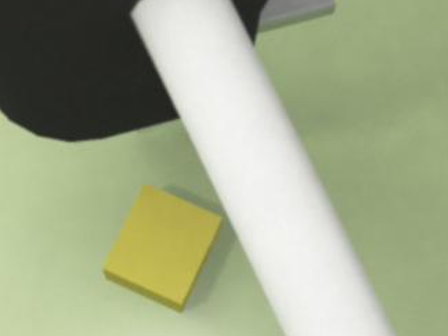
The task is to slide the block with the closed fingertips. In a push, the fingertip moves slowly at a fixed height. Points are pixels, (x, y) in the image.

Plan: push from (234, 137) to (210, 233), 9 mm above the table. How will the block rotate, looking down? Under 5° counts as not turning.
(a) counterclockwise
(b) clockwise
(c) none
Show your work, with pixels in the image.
In the image, it goes mostly down.
The center of mass is at (163, 248).
The push's line passes right of the center of mass.
Pushing down, right of the center of mass, turns it clockwise.
Answer: b
